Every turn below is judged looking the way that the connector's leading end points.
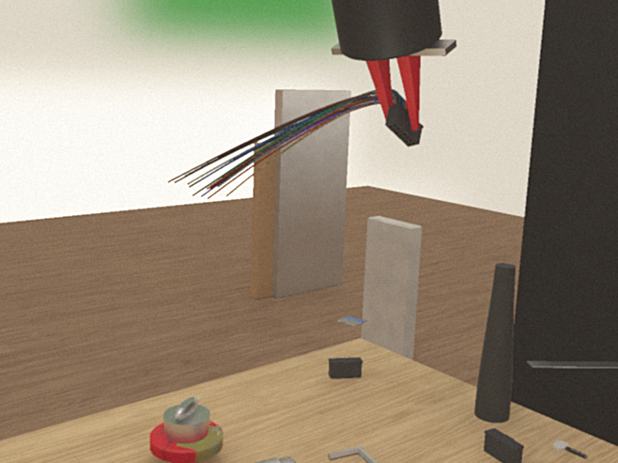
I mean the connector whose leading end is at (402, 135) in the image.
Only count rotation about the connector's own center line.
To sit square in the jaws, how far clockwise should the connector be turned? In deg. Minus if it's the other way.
-14
